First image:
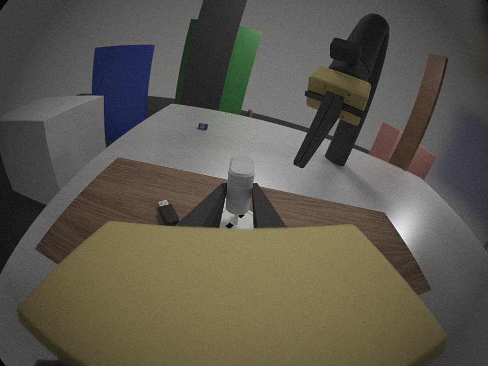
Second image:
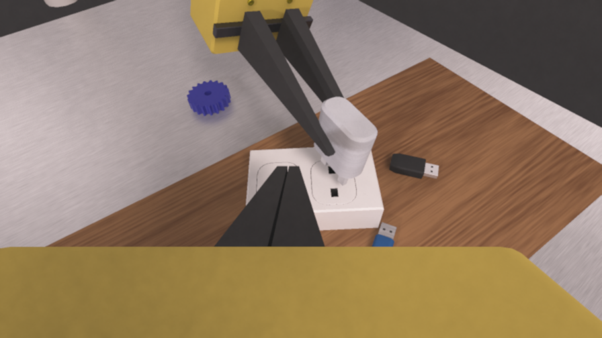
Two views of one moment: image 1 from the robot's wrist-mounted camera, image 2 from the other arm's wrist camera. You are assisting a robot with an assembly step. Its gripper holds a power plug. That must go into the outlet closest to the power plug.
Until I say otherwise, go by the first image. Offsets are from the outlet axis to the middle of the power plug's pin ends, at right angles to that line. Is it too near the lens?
Yes
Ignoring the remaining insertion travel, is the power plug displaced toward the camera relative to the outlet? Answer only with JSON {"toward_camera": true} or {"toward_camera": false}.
{"toward_camera": true}
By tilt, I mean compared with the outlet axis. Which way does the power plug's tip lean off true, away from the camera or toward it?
Toward
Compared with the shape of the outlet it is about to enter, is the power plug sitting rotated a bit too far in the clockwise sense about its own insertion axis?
No
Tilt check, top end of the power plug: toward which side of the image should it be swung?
Right
